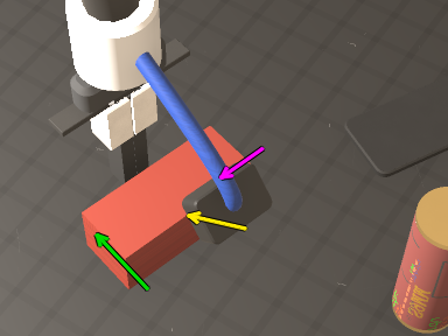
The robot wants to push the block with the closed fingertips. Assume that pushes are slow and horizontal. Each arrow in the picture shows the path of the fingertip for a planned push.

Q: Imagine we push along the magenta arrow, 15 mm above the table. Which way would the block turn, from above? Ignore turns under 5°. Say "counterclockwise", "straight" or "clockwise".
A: straight
